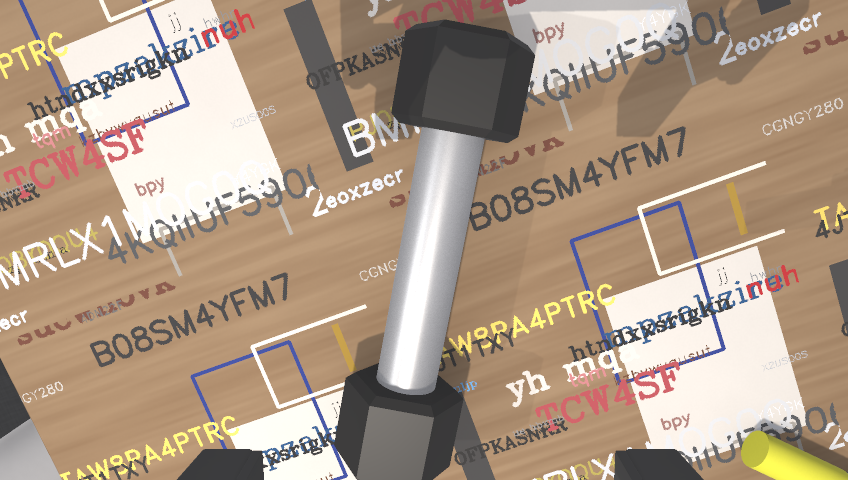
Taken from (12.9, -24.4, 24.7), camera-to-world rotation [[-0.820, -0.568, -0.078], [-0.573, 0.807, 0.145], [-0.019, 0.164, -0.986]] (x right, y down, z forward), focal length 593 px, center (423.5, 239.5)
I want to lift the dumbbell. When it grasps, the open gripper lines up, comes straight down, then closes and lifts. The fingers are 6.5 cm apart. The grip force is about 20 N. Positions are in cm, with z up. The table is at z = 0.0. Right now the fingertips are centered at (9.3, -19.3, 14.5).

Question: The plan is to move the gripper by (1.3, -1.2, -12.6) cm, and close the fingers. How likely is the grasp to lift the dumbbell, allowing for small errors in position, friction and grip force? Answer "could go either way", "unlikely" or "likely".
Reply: could go either way

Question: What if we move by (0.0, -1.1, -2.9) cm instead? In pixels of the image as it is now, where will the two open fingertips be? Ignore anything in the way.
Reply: (324, 374) and (605, 373)

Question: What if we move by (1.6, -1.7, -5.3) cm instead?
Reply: (304, 288) and (546, 287)

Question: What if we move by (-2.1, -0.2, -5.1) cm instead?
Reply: (386, 410) and (624, 410)

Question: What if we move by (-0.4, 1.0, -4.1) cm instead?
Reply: (303, 426) and (555, 425)
